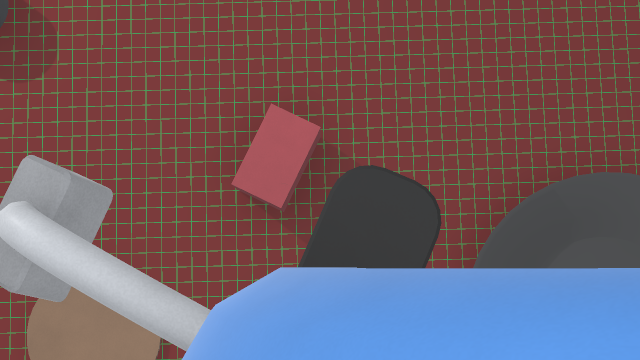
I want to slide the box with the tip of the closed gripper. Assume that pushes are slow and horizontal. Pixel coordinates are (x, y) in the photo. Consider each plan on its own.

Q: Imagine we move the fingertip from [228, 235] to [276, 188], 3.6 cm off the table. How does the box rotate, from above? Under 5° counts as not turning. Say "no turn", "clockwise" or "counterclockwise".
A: counterclockwise

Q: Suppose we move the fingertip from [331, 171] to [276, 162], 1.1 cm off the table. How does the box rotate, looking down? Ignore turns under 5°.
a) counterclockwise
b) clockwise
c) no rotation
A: c

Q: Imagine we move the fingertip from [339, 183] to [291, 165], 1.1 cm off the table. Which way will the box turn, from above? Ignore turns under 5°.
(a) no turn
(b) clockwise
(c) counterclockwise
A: a
